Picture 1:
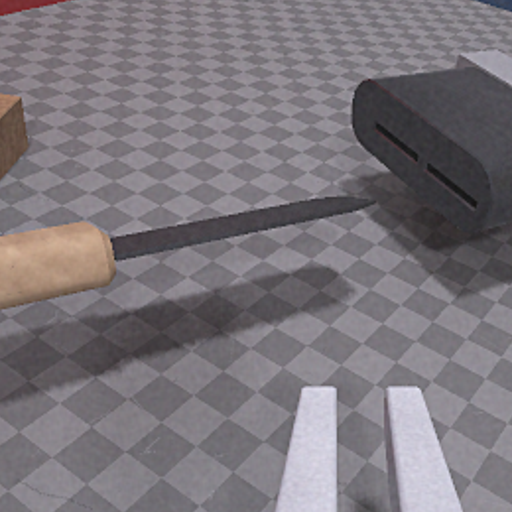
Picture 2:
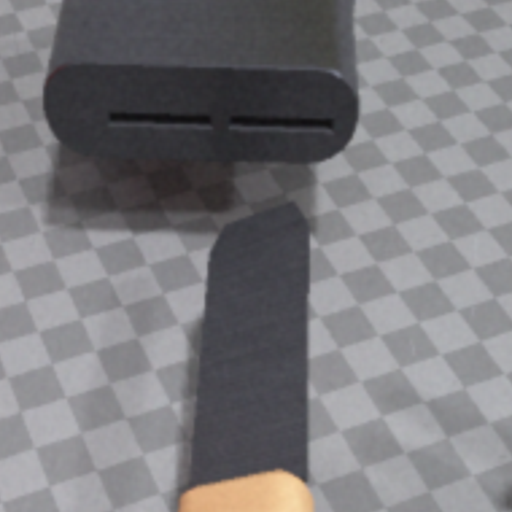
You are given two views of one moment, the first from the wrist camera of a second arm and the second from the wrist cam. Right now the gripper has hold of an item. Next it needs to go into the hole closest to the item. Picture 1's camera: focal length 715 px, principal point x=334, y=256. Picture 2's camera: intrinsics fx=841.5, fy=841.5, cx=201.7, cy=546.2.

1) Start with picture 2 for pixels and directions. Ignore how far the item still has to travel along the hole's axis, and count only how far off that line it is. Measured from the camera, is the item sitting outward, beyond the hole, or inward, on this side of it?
Outward
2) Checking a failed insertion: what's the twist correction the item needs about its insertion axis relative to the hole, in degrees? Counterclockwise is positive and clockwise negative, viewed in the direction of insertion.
-26°
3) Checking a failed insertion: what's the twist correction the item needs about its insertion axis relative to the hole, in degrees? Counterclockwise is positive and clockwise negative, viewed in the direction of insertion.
-26°
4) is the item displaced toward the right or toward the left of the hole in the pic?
toward the left
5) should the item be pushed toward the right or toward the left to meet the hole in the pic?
toward the right
